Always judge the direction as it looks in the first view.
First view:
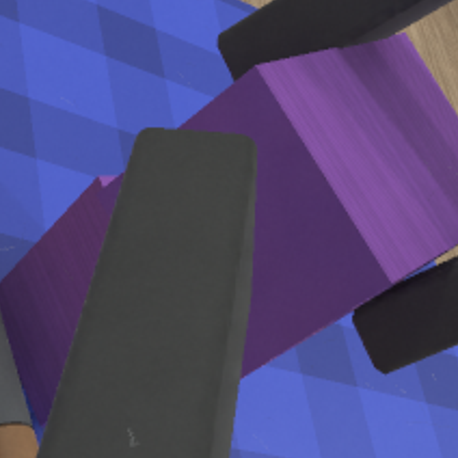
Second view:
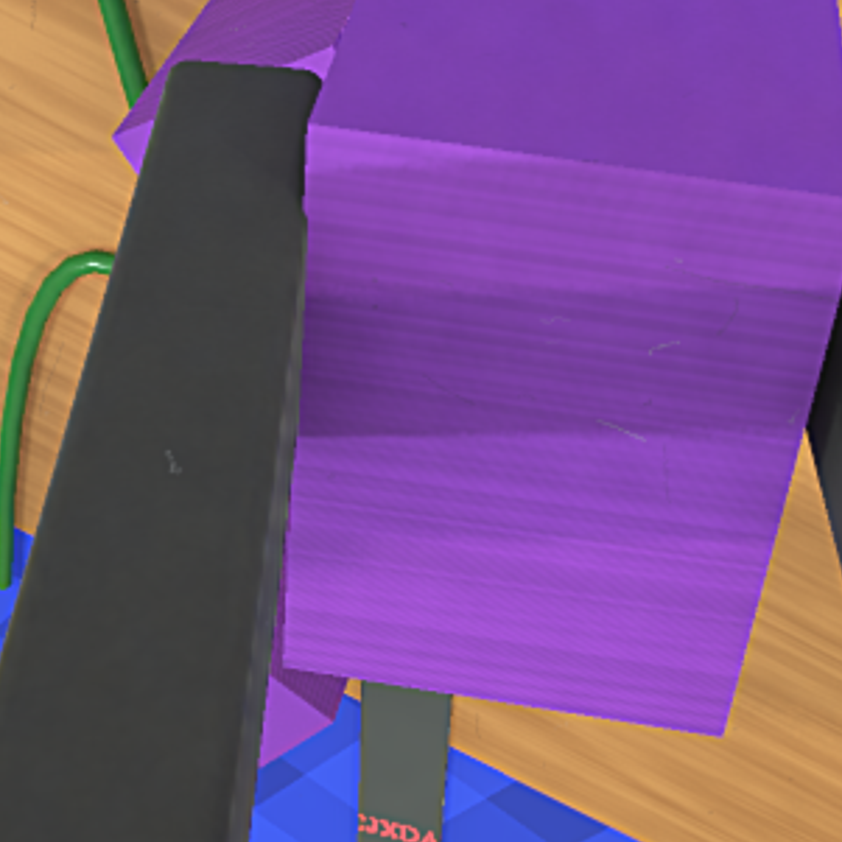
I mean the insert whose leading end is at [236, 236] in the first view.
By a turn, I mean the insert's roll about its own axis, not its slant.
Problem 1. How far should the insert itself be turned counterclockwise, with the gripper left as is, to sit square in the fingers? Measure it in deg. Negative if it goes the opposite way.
-7
